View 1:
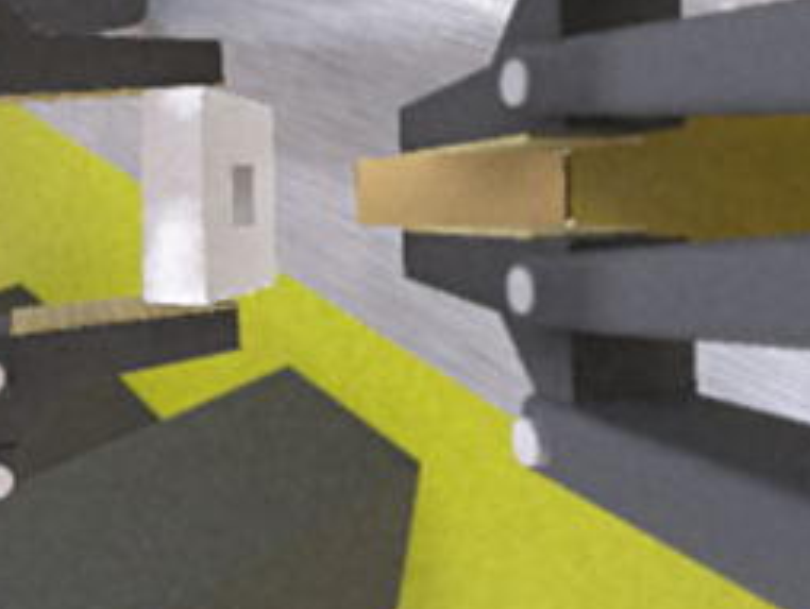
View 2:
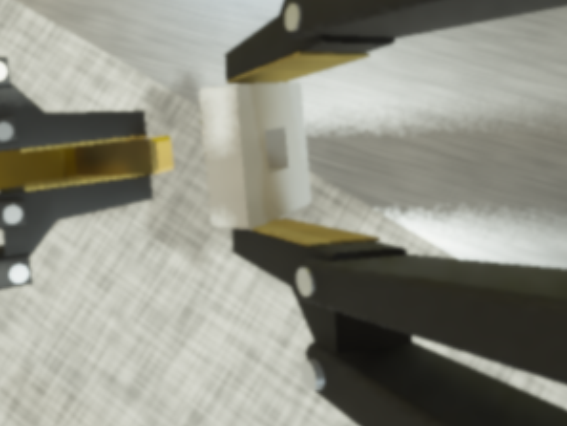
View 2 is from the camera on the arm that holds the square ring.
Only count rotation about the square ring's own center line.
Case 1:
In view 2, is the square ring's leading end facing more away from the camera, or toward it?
away
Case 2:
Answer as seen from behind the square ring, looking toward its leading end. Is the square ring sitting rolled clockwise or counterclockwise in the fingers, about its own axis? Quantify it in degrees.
6° counterclockwise
